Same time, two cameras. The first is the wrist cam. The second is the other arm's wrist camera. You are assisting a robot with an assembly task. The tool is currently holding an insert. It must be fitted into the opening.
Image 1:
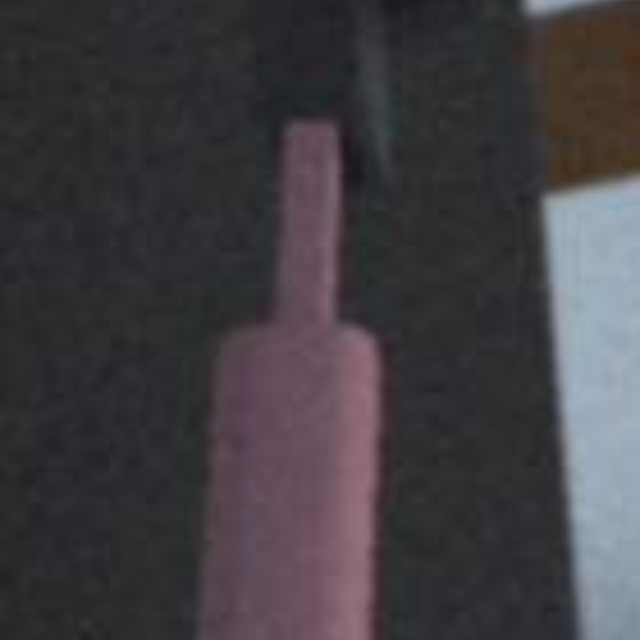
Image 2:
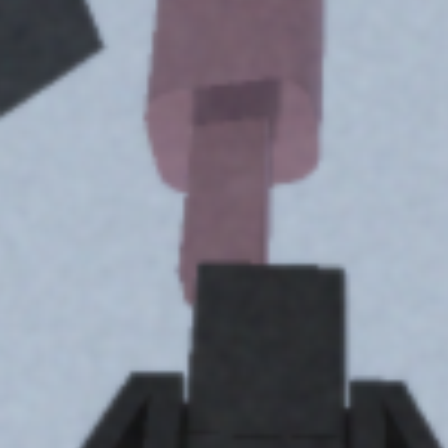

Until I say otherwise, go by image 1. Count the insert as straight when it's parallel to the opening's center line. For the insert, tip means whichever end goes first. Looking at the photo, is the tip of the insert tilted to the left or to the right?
To the right.

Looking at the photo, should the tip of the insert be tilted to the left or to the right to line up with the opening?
To the left.

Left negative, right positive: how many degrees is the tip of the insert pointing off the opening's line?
5.3°

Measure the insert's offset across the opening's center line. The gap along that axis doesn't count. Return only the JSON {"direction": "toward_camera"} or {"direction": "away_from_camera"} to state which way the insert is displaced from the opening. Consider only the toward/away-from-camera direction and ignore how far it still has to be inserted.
{"direction": "toward_camera"}

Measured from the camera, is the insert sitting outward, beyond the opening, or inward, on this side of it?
Inward

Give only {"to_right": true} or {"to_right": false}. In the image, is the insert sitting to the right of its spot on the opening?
{"to_right": false}

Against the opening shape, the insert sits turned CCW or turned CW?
CW

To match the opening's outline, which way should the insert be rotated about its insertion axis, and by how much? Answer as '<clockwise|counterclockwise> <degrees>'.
counterclockwise 11.1

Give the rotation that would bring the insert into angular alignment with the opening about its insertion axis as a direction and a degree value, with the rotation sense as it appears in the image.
anticlockwise 11.1 deg
